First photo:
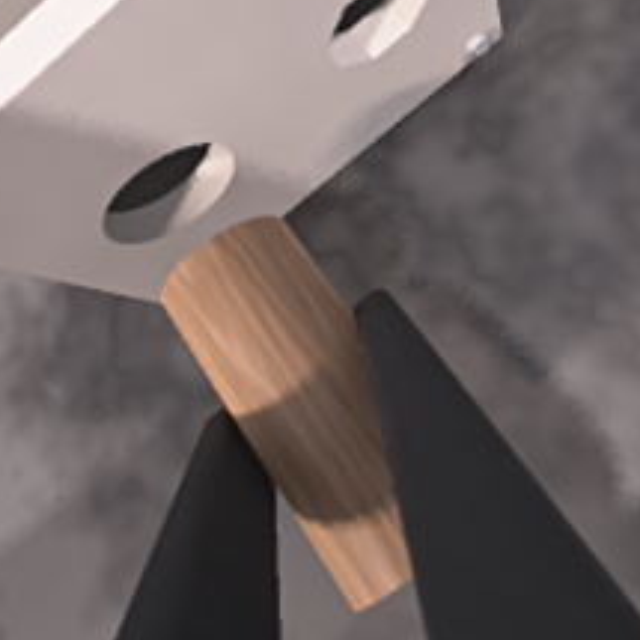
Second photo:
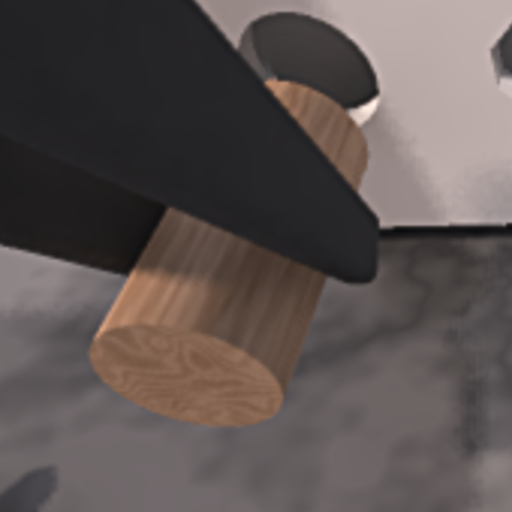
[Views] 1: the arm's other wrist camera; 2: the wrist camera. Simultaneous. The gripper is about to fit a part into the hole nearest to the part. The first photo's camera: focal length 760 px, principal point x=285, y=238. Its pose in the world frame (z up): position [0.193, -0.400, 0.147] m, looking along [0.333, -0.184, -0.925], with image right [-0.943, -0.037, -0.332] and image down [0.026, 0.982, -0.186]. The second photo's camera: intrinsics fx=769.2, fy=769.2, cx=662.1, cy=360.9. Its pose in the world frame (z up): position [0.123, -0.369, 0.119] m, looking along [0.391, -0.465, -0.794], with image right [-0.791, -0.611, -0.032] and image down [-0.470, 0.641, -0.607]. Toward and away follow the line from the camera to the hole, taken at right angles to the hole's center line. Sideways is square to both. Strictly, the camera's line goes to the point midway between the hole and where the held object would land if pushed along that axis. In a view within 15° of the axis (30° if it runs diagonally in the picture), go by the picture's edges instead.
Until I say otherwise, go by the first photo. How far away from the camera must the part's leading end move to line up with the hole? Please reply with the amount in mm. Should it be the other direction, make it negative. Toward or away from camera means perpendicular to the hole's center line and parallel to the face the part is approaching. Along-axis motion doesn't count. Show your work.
The first photo: leading end at x=225, y=263, hole at x=170, y=196
The second photo: leading end at x=299, y=139, hole at x=310, y=75
Let g be the gap along the axis, d the offset away from the first photo's camera, and s the offset to the right in the first photo
s ≈ 1.2 mm
In the first photo it looks 13.4 mm out along the axis: 0.88 g + 0.47 d = 13.4
In the second photo it looks 2.7 mm across the axis (right is positive): 0.43 d + 0.9 s = 2.7
Solving: g = 13.2 mm, d = 3.8 mm
So: -3.8
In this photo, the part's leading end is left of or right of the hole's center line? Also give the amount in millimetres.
right, 1.2 mm
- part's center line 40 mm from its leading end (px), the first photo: x=376, y=486
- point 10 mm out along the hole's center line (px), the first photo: x=203, y=244
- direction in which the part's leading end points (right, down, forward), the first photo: [-0.55, -0.76, 0.35]
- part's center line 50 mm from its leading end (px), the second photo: x=192, y=373
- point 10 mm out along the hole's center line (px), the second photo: x=294, y=109
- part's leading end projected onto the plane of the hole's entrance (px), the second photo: x=319, y=95
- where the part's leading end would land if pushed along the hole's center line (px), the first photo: x=182, y=201
